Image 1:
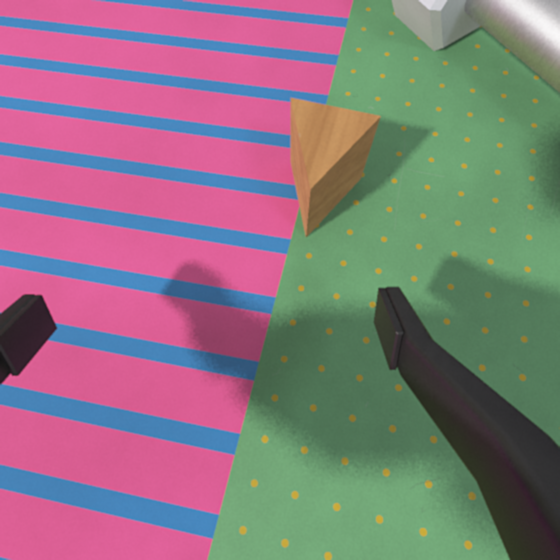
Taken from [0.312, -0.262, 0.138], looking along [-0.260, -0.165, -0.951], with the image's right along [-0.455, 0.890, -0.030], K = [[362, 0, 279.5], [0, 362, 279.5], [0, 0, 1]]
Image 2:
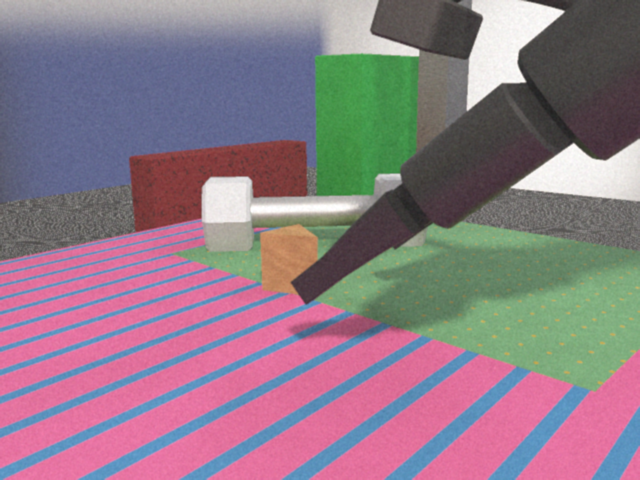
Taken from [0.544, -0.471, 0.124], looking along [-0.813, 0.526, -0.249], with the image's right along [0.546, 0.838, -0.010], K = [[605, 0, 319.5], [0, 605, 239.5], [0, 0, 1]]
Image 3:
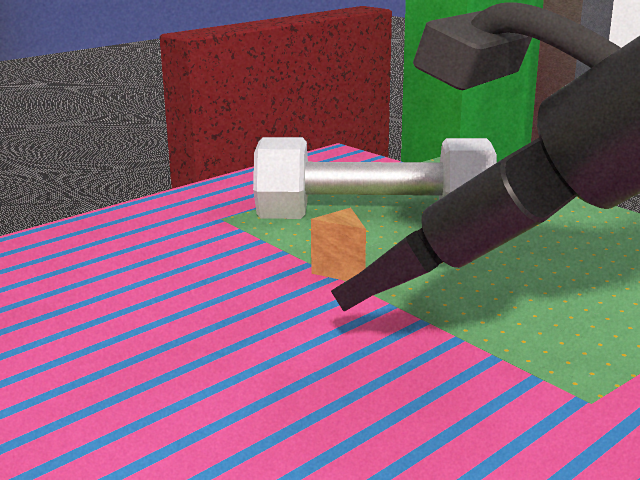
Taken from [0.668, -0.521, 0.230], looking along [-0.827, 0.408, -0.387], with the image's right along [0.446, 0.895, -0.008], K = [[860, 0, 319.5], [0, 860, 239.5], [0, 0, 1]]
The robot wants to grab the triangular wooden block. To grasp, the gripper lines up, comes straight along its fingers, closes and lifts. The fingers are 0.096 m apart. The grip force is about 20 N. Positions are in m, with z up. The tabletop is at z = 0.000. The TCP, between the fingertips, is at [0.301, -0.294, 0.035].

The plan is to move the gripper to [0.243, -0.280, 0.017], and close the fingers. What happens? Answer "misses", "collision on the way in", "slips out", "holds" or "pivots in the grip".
holds

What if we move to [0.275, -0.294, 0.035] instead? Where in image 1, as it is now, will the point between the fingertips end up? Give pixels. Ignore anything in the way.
[253, 236]

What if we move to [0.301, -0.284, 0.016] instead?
[247, 333]

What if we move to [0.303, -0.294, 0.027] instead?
[213, 318]

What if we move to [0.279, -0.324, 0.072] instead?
[112, 128]

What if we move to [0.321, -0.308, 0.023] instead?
[151, 352]
